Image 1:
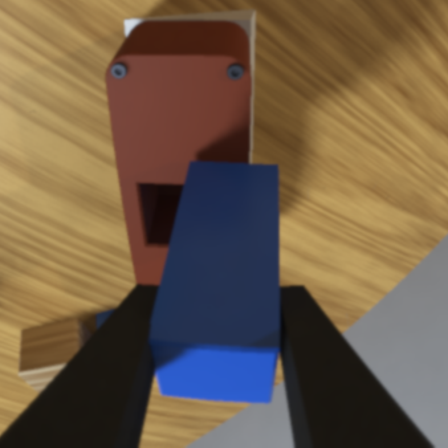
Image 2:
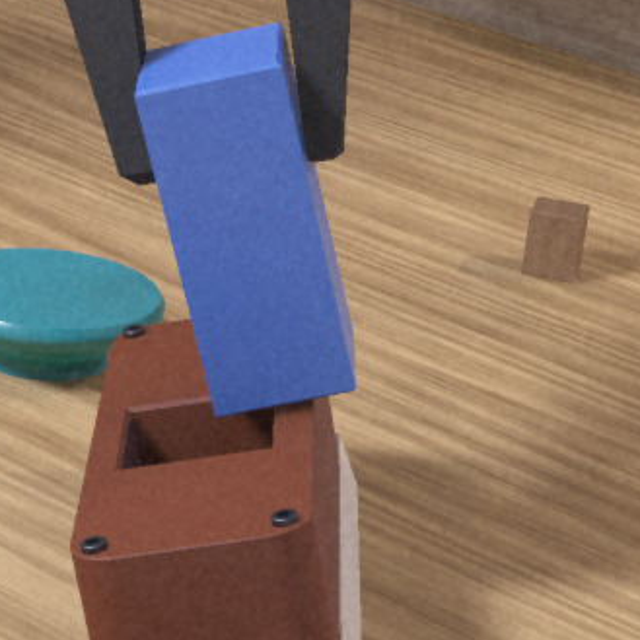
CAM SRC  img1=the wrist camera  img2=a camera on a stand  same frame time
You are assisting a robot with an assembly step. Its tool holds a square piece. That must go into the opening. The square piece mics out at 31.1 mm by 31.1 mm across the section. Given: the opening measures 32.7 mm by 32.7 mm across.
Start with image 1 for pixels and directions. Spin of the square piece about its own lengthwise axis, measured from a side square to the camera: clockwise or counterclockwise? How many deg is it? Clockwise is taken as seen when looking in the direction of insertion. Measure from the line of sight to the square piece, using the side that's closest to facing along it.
counterclockwise, 4 degrees
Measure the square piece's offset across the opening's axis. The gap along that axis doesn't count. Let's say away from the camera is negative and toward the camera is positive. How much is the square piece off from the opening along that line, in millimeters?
+16.3 mm
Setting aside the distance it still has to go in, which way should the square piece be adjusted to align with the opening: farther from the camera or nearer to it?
Farther
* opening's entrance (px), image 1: (183, 218)
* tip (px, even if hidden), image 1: (234, 194)
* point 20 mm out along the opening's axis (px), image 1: (178, 254)
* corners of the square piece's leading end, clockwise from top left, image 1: (193, 161), (275, 164), (271, 224), (196, 221)
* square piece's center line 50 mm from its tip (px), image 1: (222, 302)
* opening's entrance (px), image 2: (199, 426)
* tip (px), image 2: (287, 377)
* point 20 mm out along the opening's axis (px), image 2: (183, 342)
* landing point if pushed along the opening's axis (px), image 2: (289, 388)
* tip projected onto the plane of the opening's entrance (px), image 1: (234, 190)
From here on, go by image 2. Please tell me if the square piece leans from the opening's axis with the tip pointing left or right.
right
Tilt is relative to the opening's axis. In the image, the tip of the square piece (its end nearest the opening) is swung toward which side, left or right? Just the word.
right
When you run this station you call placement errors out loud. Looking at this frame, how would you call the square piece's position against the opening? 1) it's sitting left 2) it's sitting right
2
